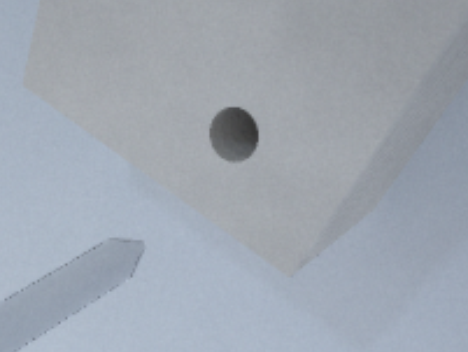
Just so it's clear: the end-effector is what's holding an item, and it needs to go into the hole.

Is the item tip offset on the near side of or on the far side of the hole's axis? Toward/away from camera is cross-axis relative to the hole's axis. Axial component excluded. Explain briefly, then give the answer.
Leading end at [141, 245], hole at [233, 135]
Gap along the axis ≈ 36.6 mm
Pushed straight in, it lands at [243, 182]
Its miss has a component of 12.4 px to the far side
Scale that way ≈ 4.24 px/mm
Offset = 12.4 / 4.24 = 2.9 mm
Answer: Far side
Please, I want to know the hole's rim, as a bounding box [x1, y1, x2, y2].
[209, 107, 258, 162]
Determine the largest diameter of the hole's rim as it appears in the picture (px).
56 px
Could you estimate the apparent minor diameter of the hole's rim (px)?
48 px
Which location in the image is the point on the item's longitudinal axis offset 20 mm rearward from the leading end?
[71, 288]
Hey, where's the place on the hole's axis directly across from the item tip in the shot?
[126, 192]
